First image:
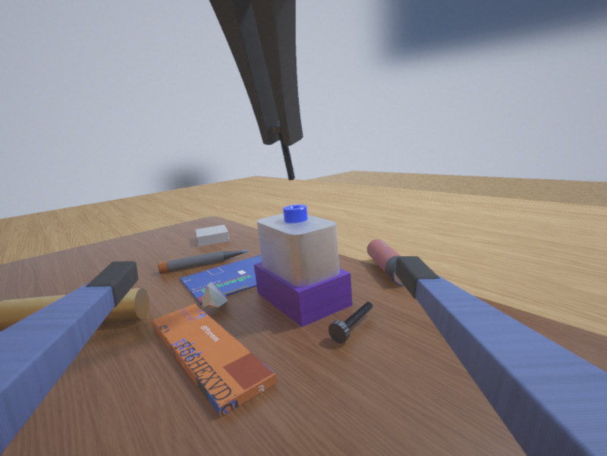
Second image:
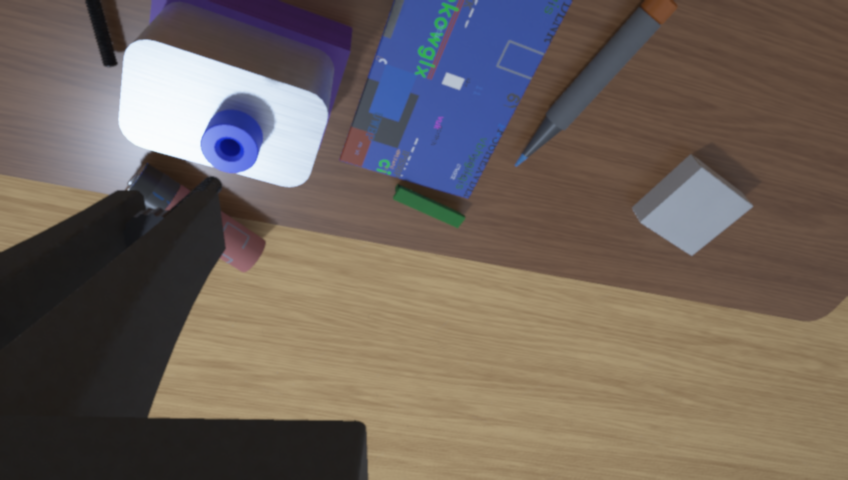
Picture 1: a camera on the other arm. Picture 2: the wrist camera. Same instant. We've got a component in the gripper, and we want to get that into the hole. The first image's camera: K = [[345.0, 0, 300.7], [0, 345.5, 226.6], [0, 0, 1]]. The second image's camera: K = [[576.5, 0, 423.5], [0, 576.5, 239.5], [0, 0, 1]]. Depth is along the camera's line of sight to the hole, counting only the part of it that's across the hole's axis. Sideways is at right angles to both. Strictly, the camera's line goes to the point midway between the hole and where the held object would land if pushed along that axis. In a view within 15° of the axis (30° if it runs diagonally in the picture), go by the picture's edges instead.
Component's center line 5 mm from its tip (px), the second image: (207, 189)
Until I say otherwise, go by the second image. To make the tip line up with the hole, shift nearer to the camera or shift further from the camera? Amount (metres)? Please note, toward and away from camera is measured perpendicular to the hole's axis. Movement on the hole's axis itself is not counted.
0.000 m
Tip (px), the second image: (213, 184)
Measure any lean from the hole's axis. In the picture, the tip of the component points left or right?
right
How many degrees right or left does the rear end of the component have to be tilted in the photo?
11° right.
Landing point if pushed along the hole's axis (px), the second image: (227, 148)
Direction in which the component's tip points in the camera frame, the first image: [0.18, 0.85, 0.49]
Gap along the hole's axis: 0.022 m
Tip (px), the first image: (291, 179)
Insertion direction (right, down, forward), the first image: [0.09, 0.96, 0.26]
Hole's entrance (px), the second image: (229, 149)
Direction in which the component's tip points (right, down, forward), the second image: [0.01, -0.41, 0.91]
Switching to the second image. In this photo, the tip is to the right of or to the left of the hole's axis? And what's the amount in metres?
Left, 0.001 m
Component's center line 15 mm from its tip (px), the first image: (288, 160)
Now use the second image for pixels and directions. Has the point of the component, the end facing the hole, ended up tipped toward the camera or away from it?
Away from it
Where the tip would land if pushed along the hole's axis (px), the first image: (294, 207)
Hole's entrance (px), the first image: (294, 207)
